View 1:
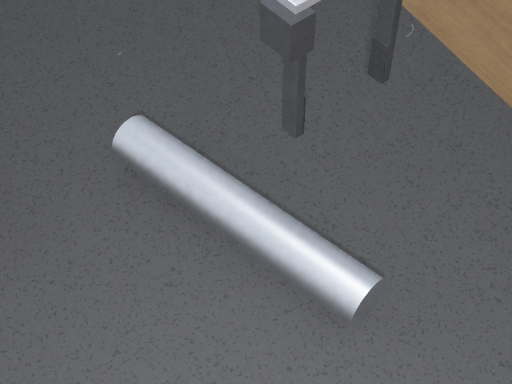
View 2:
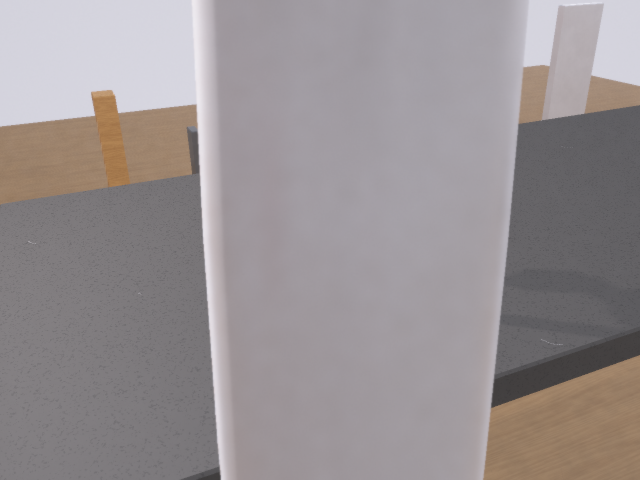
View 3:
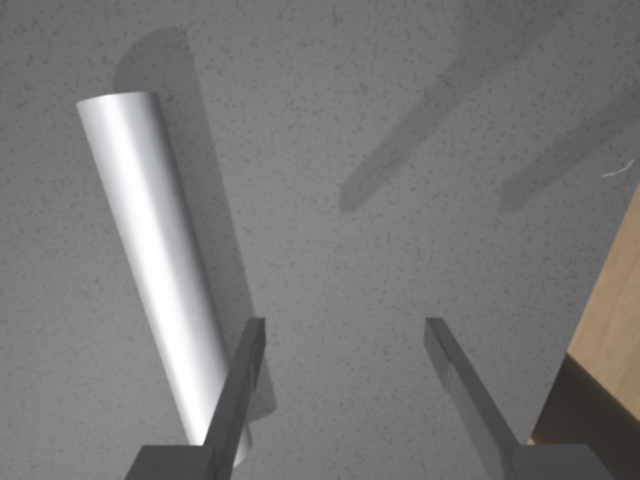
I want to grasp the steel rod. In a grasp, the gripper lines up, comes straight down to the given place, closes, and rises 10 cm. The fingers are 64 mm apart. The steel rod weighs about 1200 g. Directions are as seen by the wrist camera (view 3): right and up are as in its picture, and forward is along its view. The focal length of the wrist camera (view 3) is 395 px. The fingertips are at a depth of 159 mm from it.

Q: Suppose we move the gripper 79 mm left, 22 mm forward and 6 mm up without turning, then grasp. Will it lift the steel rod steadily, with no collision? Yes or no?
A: No
